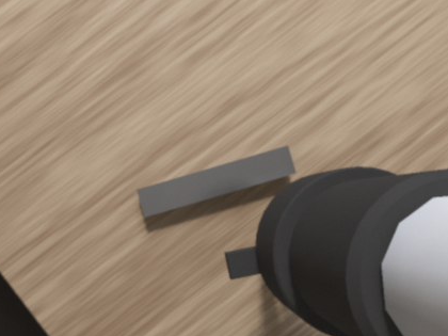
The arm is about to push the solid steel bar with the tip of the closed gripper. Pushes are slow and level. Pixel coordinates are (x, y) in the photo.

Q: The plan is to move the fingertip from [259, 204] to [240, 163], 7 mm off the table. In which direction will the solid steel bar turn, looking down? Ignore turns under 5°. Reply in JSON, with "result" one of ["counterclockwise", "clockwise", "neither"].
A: {"result": "counterclockwise"}
